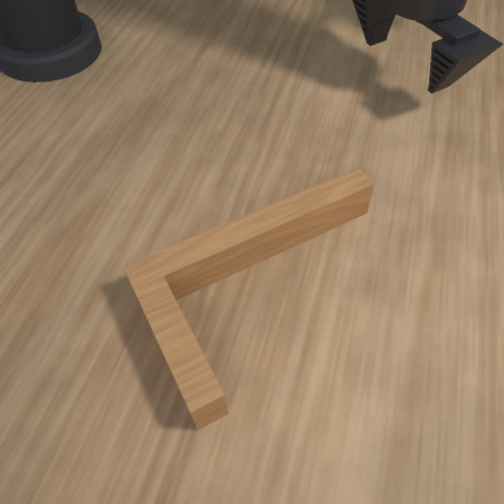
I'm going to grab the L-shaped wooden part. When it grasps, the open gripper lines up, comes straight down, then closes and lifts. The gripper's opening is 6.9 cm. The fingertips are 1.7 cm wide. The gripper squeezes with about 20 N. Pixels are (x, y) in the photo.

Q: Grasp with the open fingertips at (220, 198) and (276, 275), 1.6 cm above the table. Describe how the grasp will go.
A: It's held firmly, and lifts cleanly.
